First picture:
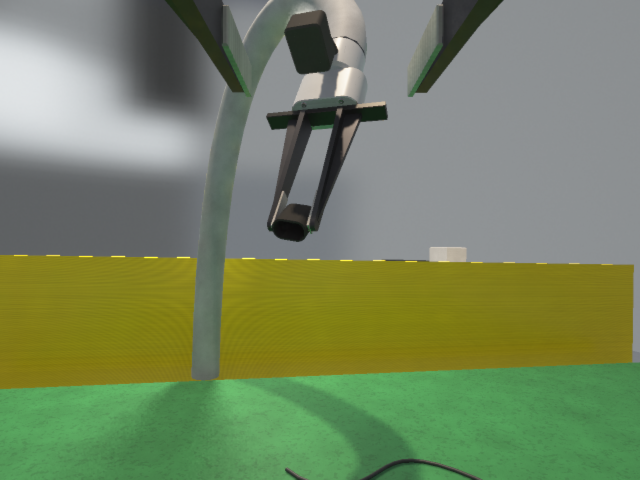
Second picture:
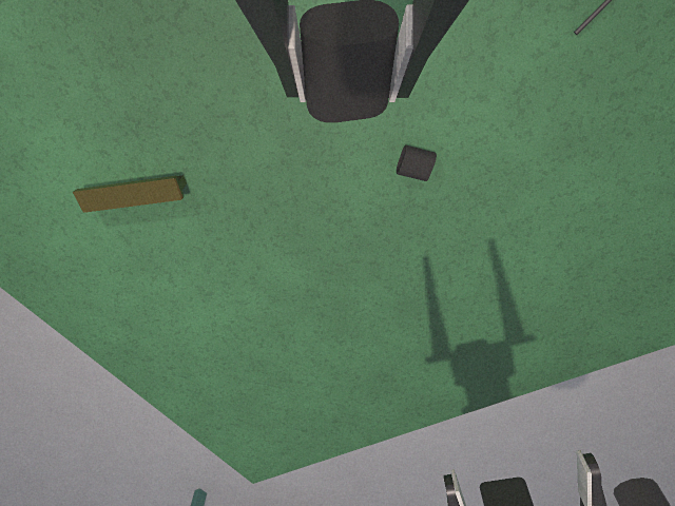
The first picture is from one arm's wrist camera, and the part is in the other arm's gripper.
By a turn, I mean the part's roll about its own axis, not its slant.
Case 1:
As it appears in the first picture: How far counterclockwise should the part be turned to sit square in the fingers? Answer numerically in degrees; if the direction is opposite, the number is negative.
10
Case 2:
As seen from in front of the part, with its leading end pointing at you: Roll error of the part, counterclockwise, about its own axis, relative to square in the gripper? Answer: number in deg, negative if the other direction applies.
-10
